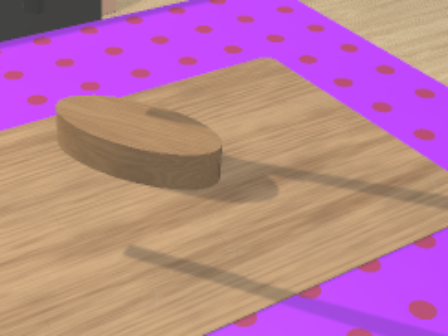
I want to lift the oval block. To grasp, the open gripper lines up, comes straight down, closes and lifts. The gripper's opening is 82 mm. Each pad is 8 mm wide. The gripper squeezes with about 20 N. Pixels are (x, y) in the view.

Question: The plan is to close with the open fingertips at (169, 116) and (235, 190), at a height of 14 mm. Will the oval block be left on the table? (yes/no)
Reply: yes
